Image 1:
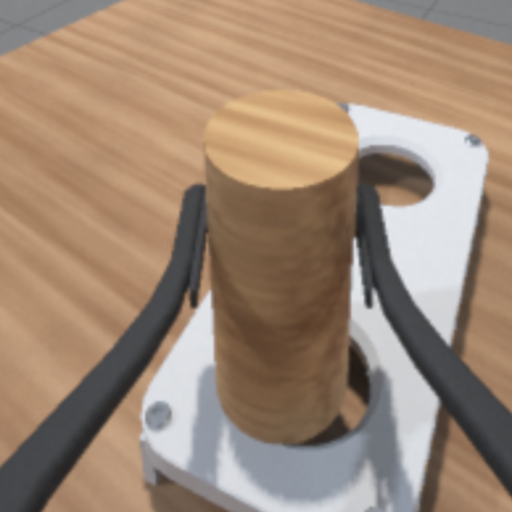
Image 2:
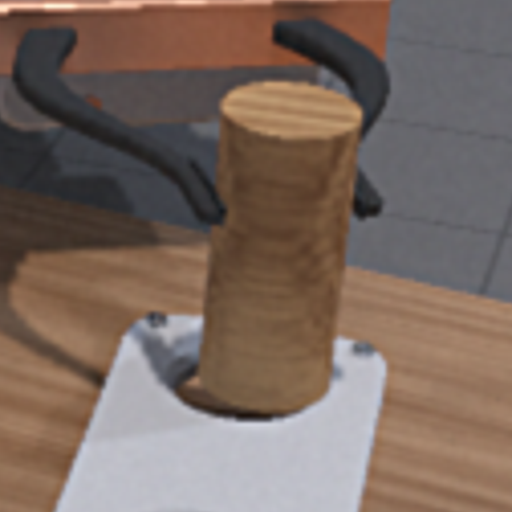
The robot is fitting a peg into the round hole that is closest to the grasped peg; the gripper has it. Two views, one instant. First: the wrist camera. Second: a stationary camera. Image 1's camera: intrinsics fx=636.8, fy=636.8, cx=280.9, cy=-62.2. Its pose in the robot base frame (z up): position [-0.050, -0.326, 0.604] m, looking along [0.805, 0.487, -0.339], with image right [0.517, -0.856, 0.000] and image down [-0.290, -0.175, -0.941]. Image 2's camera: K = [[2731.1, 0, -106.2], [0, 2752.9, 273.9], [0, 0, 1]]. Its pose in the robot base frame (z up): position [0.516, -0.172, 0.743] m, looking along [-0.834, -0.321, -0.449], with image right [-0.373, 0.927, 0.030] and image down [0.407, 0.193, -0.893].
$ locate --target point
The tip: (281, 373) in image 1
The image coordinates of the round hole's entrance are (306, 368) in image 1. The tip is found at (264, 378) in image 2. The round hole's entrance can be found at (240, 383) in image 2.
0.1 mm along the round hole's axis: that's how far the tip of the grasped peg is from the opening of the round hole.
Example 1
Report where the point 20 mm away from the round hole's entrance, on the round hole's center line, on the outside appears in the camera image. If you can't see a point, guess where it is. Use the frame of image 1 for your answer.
(307, 296)

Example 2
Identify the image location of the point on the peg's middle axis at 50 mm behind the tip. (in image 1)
(281, 177)

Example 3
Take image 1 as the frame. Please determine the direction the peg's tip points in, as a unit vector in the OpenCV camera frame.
[0.00, 0.94, 0.34]

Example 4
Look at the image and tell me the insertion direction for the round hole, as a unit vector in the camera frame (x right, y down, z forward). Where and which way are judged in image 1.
[0.00, 0.94, 0.34]

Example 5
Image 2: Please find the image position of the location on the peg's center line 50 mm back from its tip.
(287, 153)

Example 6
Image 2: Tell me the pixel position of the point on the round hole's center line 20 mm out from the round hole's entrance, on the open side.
(249, 295)

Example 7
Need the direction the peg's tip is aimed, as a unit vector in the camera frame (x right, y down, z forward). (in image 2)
[-0.03, 0.89, 0.45]

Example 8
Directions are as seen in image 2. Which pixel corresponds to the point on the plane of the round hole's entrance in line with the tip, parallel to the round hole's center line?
(263, 379)

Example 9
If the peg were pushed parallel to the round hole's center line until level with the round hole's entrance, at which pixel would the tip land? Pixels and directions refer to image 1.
(281, 374)

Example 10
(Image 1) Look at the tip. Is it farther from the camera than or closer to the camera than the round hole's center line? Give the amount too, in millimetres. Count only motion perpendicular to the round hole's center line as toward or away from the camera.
Closer, 1 mm

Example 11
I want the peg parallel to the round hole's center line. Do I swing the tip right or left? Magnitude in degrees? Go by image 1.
0.0°

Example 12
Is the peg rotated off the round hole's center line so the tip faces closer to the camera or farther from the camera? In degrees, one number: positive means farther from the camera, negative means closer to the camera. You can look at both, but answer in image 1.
0.0

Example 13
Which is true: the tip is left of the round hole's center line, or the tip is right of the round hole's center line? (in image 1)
Left

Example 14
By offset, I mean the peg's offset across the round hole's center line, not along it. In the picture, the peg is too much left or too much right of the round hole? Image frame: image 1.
Too much left

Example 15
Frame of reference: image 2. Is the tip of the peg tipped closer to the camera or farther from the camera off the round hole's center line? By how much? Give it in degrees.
0.0°
